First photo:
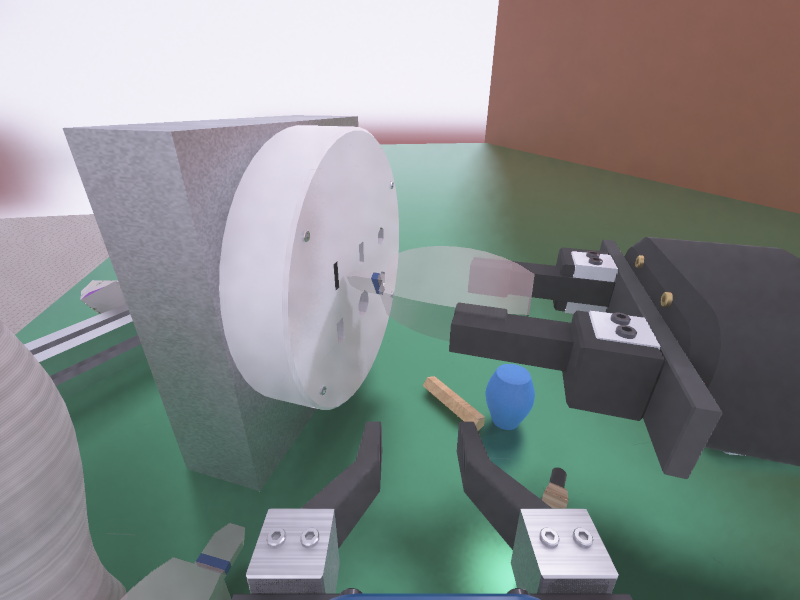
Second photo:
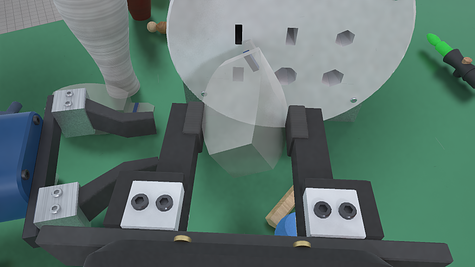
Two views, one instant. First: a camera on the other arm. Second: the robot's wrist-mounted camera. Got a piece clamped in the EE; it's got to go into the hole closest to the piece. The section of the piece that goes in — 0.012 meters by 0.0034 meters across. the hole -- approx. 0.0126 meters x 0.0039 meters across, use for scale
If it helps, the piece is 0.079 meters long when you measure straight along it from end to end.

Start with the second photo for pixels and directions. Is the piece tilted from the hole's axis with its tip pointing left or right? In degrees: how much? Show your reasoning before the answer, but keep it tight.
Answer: Tip at (252, 44)
50 mm back along its center line: (246, 109)
If it were straight, that would be at (250, 109)
The difference has a component of 3.9 px left
At about 2.16 px/mm, that's 3.9 / 2.16 = 1.8 mm
Its tail end leans asin(1.8 / 50) = 2° that way, so its tip points right
Answer: right, 2 degrees
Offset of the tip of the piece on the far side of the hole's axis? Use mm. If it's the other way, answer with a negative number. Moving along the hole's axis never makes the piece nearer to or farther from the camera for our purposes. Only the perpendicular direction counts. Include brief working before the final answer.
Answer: The second photo: tip at (252, 44), hole at (238, 34)
The first photo: tip at (349, 279), hole at (336, 276)
Let g be the gap along the axis, d the offset away from the second photo's camera, and s the offset to the right in the second photo
s ≈ 8.2 mm
In the second photo it looks 4.7 mm out along the axis: 0.55 g + 0.83 d - 0.03 s = 4.7
In the first photo it looks 5.9 mm out along the axis: 0.91 g + 0.18 d + 0.38 s = 5.9
Solving: g = 2.2 mm, d = 4.5 mm
Answer: 4.5
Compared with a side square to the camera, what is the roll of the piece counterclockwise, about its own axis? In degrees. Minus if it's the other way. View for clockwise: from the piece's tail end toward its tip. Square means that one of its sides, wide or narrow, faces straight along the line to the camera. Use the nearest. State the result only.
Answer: 32
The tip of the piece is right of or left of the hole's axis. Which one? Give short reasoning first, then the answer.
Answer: Tip at (252, 44), hole at (238, 34)
Gap along the axis ≈ 2.2 mm
Pushed straight in, it lands at (252, 42)
Its miss has a component of 14.6 px right
Scale that way ≈ 1.79 px/mm
Offset = 14.6 / 1.79 = 8.2 mm
Answer: right
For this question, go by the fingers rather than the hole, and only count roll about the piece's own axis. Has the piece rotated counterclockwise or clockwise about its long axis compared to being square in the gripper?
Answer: counterclockwise
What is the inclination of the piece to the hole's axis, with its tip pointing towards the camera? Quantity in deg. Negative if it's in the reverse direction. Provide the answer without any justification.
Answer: 0
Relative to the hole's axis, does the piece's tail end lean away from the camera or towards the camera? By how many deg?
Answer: 0 degrees
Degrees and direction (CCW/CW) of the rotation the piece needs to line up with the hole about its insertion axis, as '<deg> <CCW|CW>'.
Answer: 30 CW
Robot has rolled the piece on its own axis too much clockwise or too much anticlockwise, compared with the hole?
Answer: anticlockwise
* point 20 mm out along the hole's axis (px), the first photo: (379, 281)
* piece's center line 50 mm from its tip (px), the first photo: (456, 296)
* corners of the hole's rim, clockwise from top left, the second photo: (235, 24), (242, 24), (241, 44), (235, 44)
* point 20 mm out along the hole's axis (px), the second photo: (236, 57)
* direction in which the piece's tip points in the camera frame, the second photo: [0.09, -0.78, 0.62]
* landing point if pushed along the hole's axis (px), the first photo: (344, 278)
